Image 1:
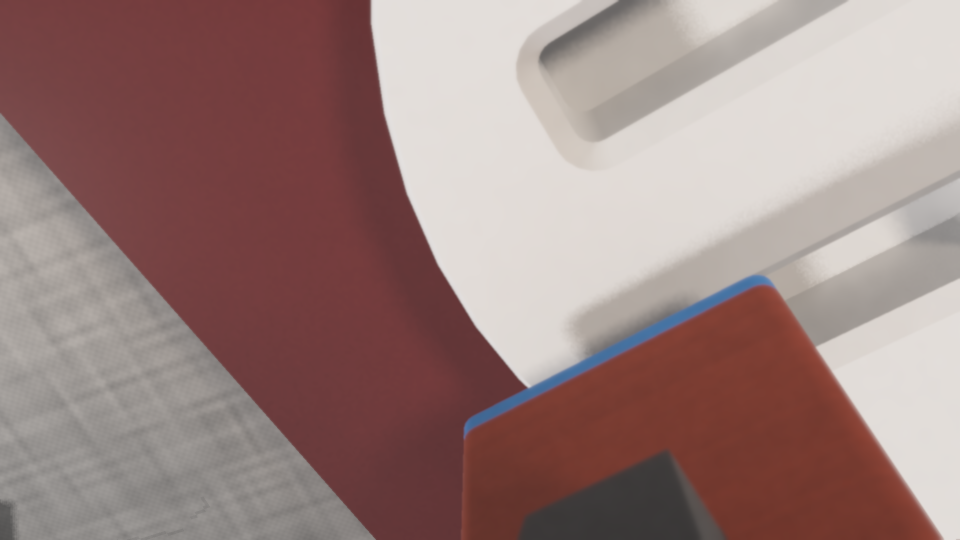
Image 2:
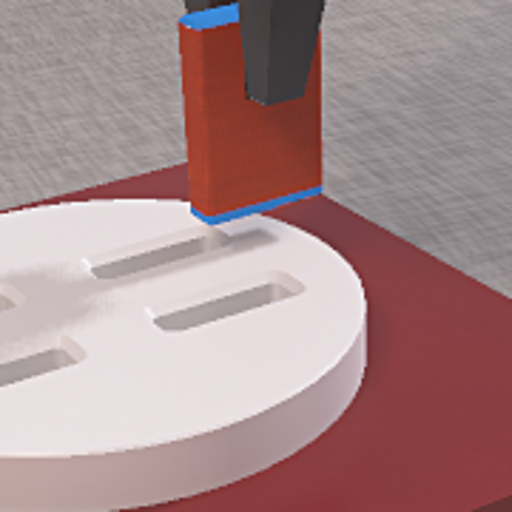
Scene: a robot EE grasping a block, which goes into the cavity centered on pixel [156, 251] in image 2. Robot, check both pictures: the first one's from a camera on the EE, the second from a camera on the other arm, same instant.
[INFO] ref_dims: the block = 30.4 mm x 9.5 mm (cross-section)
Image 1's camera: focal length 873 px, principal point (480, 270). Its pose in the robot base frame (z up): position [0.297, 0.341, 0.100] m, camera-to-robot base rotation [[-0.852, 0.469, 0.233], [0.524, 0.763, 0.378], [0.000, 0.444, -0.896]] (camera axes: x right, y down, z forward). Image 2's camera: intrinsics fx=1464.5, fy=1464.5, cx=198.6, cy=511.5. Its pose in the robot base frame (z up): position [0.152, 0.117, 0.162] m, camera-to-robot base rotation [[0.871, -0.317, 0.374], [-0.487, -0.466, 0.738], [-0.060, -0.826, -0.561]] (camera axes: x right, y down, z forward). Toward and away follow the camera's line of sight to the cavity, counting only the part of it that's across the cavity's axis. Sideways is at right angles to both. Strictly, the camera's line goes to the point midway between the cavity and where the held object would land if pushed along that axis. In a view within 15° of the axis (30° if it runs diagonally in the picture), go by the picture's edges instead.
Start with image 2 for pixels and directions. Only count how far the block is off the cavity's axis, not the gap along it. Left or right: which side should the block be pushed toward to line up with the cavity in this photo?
left

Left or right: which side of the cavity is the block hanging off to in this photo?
right

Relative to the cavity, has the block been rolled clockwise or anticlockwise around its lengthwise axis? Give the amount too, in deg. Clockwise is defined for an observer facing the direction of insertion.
0°

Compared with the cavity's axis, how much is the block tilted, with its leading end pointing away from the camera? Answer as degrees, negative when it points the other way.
0

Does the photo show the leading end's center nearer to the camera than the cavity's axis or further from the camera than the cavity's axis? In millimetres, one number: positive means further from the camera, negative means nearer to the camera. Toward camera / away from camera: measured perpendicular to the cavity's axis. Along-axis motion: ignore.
3.6

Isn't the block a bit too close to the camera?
No

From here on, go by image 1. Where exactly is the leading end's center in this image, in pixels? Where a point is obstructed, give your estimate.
(627, 383)

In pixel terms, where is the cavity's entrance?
(857, 293)

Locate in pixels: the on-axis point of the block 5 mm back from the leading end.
(636, 416)

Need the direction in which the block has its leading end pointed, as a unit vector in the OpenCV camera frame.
[0.00, -0.44, 0.90]

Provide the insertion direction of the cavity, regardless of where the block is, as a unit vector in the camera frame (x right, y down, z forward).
[0.00, -0.44, 0.90]

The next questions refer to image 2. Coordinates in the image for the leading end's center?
(257, 205)

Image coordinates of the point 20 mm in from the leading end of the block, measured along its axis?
(253, 118)

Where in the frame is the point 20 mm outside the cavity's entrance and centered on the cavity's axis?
(150, 166)

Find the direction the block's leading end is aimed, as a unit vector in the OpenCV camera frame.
[0.06, 0.82, 0.57]

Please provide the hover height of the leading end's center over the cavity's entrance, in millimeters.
8.0 mm

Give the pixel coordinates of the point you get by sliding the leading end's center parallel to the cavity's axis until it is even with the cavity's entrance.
(258, 238)

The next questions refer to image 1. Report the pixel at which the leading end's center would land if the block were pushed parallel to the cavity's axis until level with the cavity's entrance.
(615, 337)
